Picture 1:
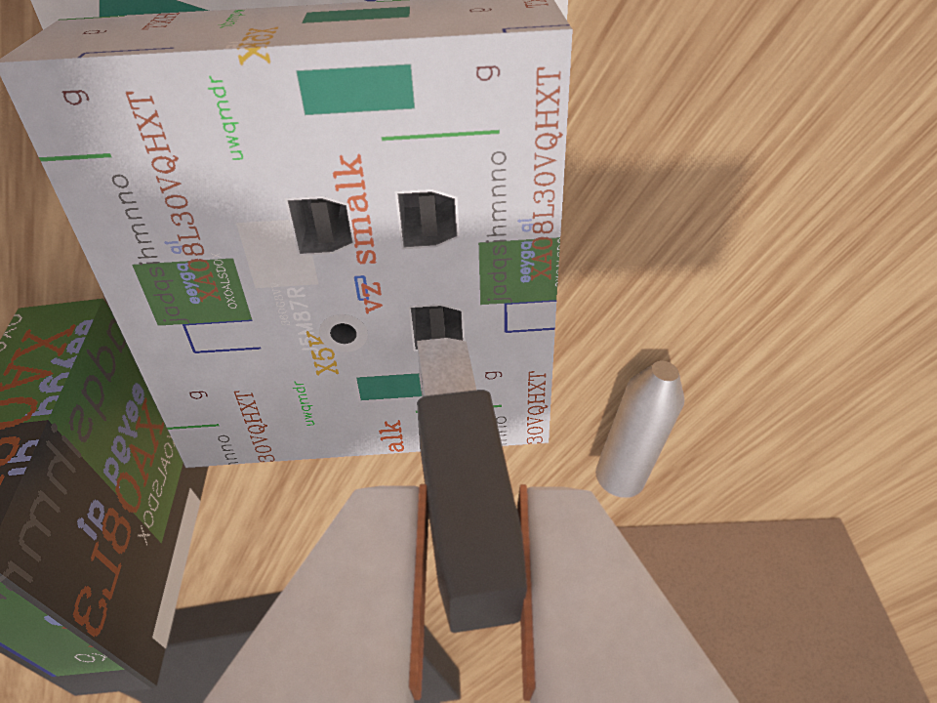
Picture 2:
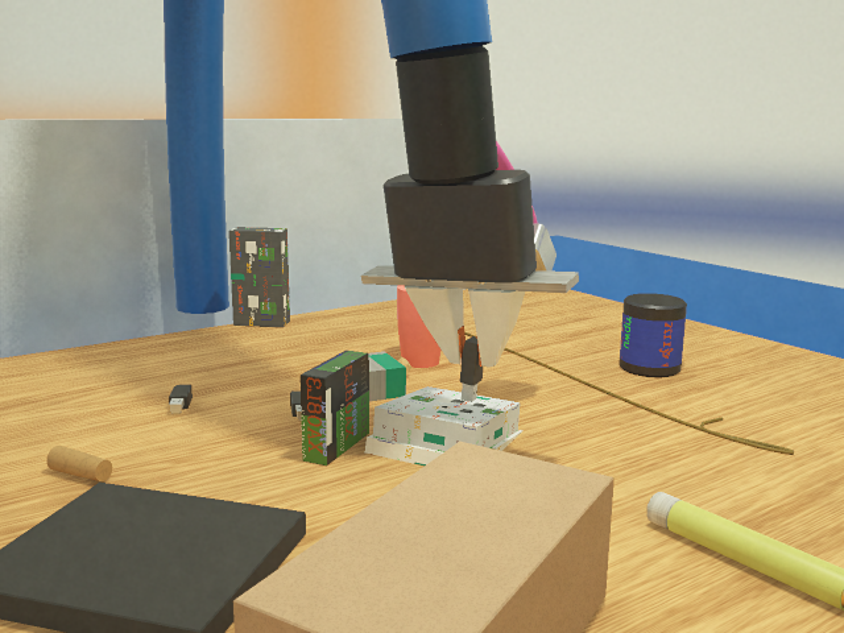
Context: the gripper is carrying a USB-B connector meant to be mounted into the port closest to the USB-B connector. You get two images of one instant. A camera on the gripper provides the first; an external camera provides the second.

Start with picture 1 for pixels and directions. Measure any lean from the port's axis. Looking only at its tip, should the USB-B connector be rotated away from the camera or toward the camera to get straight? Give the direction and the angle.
Away from the camera, 9°
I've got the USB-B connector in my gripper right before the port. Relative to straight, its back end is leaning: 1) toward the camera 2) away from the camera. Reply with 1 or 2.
2
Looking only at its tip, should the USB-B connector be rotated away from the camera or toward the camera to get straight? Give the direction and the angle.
Away from the camera, 9°
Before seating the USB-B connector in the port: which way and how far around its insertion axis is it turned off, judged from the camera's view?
clockwise 2°
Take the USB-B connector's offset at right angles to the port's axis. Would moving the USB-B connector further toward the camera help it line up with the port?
No
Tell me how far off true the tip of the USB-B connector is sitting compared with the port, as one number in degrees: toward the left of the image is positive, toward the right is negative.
6°
